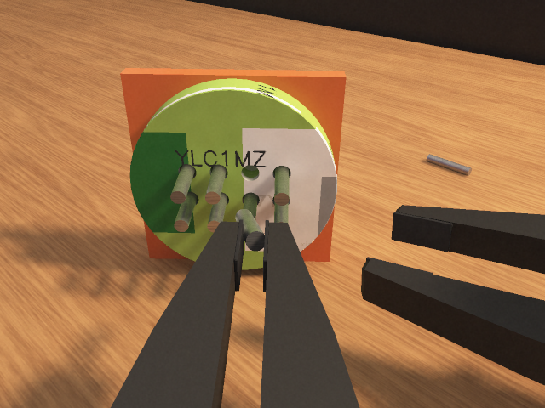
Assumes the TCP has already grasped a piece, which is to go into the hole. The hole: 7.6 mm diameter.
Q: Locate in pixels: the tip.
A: [243, 217]
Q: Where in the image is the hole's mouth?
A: [250, 173]
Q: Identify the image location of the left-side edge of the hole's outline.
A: [241, 172]
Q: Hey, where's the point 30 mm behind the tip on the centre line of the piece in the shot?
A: [256, 241]
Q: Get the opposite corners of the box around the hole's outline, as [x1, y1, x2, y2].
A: [241, 165, 259, 181]
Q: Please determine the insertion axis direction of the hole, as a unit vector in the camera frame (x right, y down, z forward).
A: [0.02, -0.52, 0.85]
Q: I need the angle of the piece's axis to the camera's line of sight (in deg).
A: 14.4°
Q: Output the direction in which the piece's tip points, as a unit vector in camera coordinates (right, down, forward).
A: [-0.17, -0.20, 0.97]
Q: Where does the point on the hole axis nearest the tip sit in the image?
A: [243, 229]
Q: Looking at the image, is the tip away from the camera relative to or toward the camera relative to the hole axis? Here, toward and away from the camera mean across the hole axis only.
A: toward
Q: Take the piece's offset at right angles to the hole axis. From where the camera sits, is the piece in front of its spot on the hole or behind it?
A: in front
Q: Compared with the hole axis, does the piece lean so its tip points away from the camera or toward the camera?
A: away
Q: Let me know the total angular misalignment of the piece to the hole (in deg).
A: 22.8°
